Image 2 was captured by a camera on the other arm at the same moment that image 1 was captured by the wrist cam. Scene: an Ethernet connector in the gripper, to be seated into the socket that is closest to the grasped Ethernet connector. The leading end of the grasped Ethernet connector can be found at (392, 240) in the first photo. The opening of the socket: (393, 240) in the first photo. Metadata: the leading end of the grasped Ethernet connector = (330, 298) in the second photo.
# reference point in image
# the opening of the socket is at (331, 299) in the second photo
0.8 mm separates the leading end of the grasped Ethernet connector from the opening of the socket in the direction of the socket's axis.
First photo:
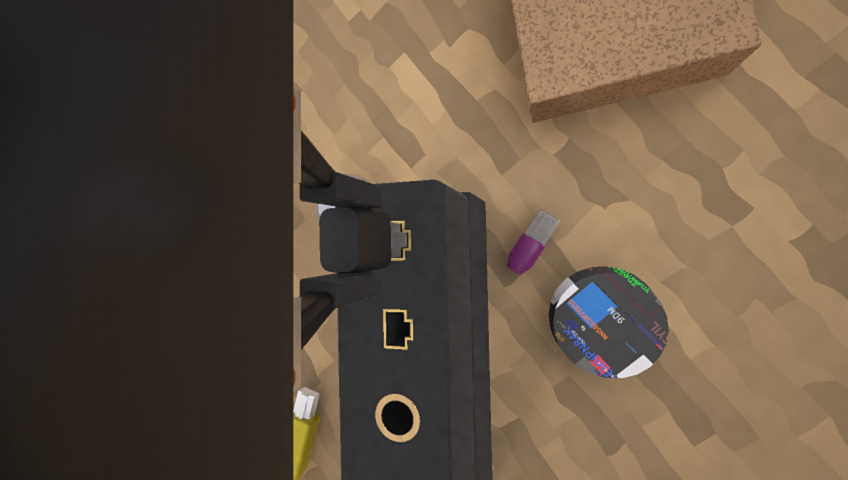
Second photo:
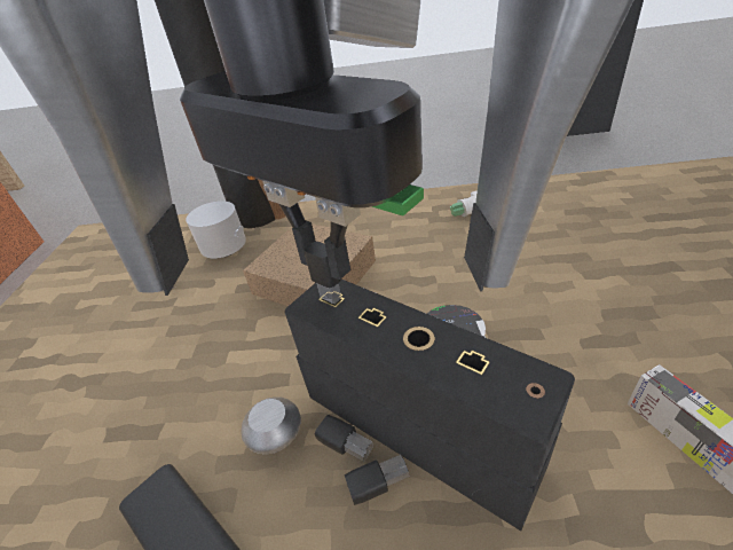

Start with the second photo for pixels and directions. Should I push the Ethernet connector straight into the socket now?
Yes. It's lined up and straight, so slide it straight in.
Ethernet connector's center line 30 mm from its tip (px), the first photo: (351, 239)
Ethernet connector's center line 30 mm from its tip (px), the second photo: (321, 259)
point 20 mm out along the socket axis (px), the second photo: (325, 273)
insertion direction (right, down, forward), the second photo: [0.12, 0.77, 0.63]
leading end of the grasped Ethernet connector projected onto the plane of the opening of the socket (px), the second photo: (331, 299)
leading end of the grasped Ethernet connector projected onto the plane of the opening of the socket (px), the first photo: (393, 240)
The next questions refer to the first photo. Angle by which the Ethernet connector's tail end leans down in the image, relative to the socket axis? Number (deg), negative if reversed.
0
